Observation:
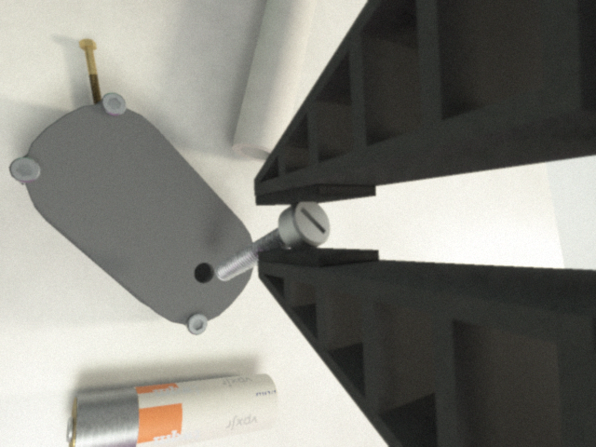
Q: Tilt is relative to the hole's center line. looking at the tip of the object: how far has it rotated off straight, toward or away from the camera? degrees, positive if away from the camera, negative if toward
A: -2.6°
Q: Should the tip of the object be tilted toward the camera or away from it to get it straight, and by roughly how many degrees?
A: Away from the camera, 2.6°
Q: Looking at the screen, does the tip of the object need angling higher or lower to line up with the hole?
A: Higher
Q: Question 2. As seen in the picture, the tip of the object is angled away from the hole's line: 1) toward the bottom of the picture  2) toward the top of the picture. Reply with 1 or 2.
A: 1
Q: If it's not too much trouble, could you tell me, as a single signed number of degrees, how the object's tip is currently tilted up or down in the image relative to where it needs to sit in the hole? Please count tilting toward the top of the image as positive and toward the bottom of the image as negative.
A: -20.5°
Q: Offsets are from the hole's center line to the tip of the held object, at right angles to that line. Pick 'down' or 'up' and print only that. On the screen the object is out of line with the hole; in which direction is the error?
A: up
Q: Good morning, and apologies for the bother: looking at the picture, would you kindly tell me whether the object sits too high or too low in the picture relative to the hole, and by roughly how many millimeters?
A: Too high, by 1.6 mm
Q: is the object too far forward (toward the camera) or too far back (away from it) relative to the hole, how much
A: too far back, 0.8 mm
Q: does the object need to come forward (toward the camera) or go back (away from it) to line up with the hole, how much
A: forward, 0.8 mm
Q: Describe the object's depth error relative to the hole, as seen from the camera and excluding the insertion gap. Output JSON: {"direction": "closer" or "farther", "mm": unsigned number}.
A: {"direction": "farther", "mm": 0.8}
